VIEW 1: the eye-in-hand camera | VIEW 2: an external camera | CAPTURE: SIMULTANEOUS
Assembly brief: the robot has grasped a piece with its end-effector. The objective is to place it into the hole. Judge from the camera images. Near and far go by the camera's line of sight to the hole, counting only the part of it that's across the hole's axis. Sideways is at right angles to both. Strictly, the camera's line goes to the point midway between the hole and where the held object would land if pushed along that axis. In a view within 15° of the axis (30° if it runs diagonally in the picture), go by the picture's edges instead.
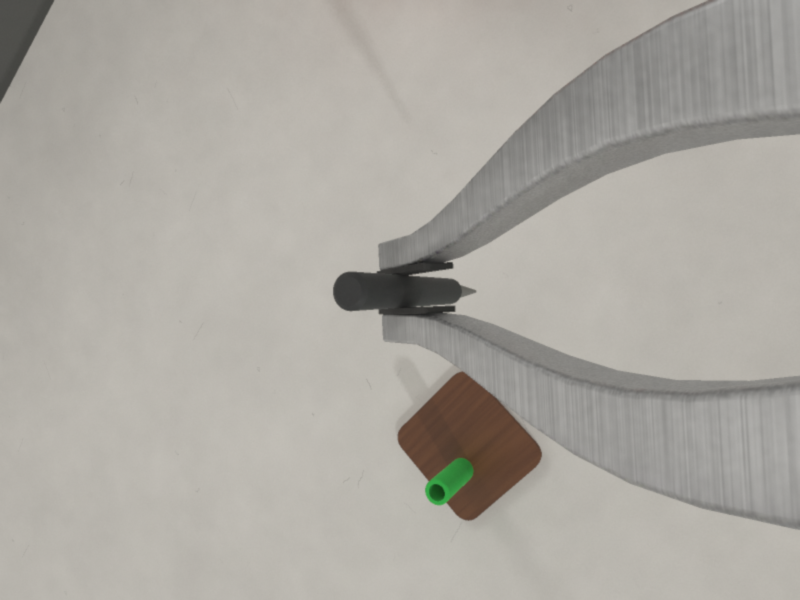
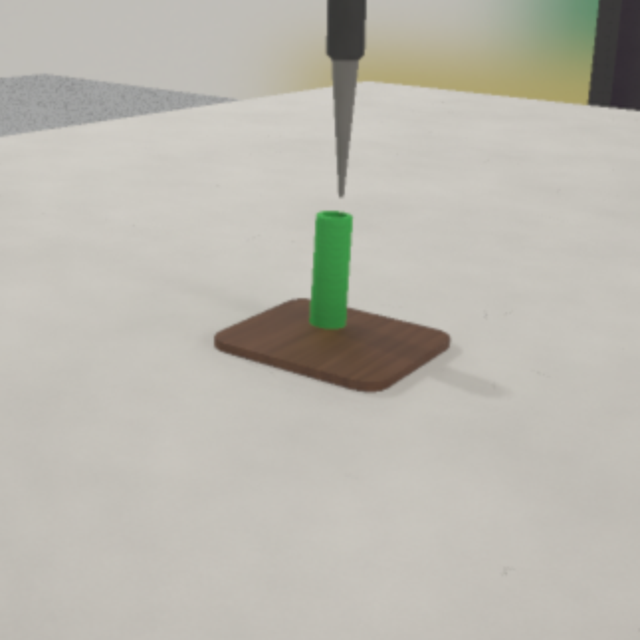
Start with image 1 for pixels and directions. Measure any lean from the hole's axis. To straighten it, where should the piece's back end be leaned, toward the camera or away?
It should be leaned away from the camera.
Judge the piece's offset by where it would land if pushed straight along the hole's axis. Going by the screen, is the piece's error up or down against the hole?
The error is up on the screen.
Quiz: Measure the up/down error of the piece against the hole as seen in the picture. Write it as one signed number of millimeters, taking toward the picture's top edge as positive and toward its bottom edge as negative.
+59.4 mm
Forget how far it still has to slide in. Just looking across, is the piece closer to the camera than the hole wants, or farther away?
closer
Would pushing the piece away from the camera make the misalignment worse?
No
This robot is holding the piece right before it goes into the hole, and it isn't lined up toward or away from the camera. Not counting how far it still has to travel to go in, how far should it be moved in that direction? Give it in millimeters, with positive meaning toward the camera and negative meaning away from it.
-62.2 mm
